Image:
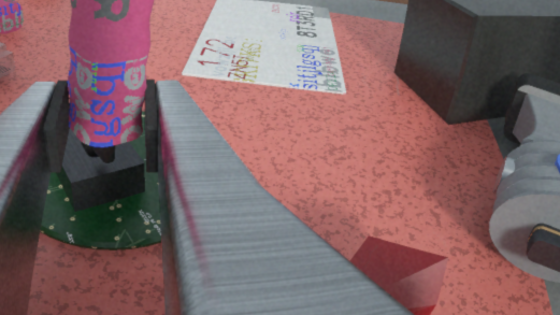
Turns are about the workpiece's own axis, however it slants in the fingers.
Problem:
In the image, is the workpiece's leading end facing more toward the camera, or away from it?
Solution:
Away

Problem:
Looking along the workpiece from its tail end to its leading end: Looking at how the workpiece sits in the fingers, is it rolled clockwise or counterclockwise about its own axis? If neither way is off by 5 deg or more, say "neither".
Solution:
Counterclockwise

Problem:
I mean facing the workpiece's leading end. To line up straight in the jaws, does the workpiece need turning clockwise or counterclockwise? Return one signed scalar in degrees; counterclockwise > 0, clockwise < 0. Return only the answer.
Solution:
30
